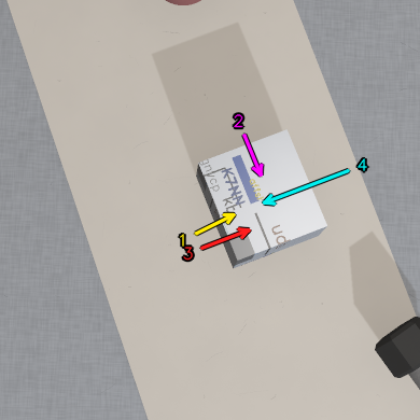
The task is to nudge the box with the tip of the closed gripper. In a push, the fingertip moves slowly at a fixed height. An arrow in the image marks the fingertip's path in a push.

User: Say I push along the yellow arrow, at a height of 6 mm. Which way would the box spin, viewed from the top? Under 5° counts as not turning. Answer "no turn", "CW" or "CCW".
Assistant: no turn
